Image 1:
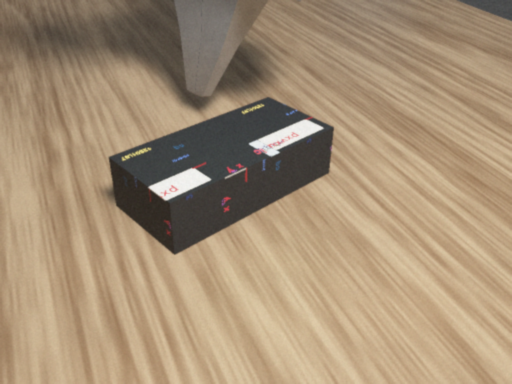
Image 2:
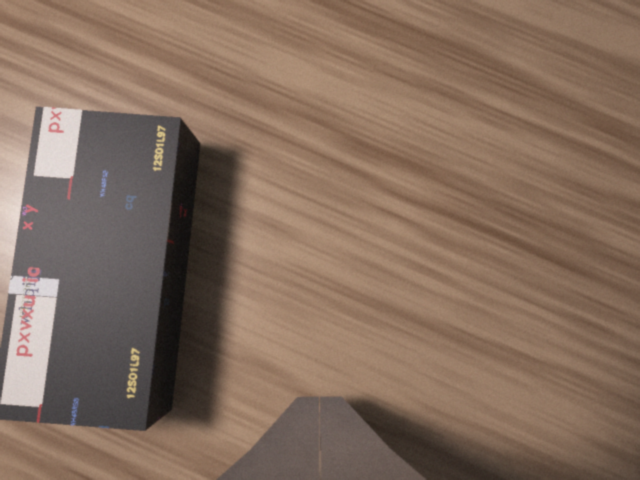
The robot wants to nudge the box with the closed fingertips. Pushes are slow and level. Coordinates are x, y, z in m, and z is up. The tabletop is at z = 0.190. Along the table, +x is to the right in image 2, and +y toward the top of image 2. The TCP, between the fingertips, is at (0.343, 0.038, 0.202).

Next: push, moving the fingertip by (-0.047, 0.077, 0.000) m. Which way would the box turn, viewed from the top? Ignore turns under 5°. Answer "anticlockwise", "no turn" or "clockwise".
anticlockwise

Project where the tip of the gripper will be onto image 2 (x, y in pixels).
(172, 152)

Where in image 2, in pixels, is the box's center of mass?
(107, 265)

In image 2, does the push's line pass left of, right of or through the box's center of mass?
Right of it
